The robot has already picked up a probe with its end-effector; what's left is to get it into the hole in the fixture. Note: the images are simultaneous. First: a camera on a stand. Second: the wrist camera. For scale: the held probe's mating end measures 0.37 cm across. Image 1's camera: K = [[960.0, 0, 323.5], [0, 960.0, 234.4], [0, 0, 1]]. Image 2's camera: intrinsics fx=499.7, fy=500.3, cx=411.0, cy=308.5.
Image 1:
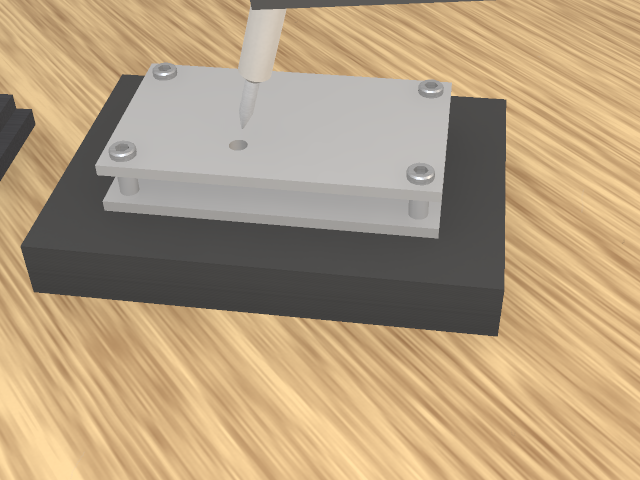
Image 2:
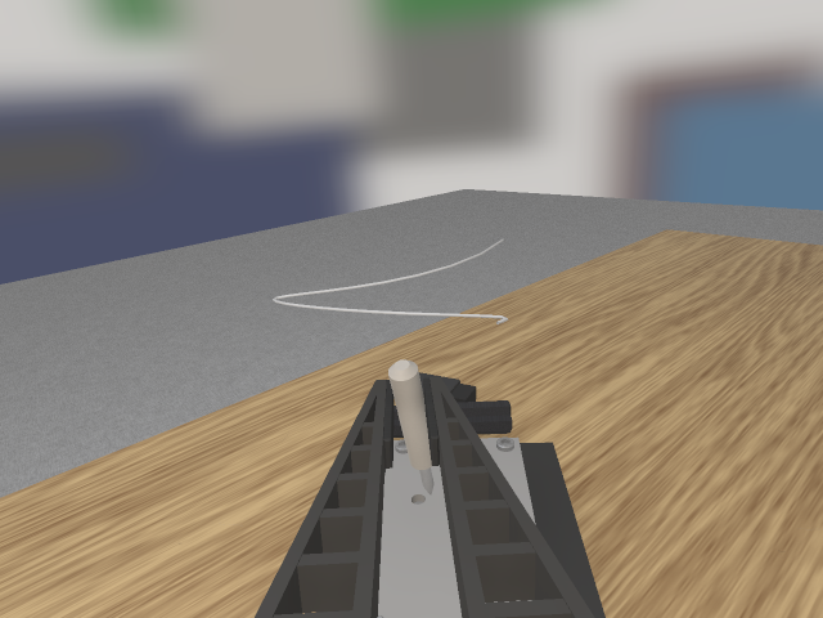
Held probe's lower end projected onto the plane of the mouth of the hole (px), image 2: [431, 499]
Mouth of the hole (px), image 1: [238, 145]

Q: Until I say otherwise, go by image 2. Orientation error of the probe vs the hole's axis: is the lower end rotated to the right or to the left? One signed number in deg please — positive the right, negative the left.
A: 5

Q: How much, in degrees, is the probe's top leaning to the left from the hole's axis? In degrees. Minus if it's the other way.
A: 5
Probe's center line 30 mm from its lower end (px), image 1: [263, 31]
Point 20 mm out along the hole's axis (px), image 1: [232, 76]
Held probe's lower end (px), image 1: [242, 128]
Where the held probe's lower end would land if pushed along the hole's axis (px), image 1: [243, 135]
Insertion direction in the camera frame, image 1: [0.02, 0.76, 0.65]

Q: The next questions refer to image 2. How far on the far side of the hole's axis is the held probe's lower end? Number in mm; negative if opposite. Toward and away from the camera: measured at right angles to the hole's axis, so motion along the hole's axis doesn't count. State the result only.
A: -0.8
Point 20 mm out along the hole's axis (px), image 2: [413, 449]
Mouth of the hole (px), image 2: [418, 499]

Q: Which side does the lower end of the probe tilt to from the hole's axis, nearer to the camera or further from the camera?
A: Further

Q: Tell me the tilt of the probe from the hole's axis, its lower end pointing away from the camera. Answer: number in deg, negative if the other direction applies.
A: 14
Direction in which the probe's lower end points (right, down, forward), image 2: [0.16, 0.81, 0.56]
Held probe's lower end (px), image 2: [430, 494]
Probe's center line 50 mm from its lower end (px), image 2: [406, 385]
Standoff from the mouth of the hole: 2.2 mm
